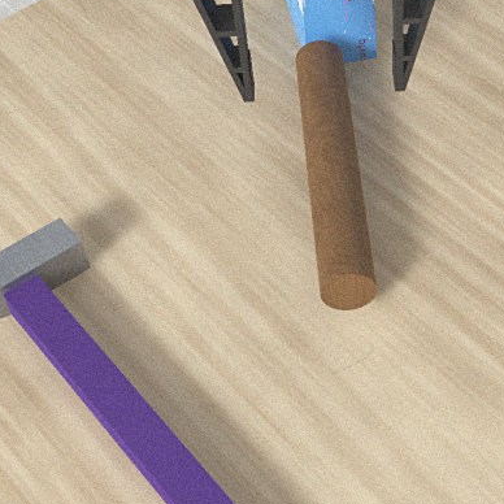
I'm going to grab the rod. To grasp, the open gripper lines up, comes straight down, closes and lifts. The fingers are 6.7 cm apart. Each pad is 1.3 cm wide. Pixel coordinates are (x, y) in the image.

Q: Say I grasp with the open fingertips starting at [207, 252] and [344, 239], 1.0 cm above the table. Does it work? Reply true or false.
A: false
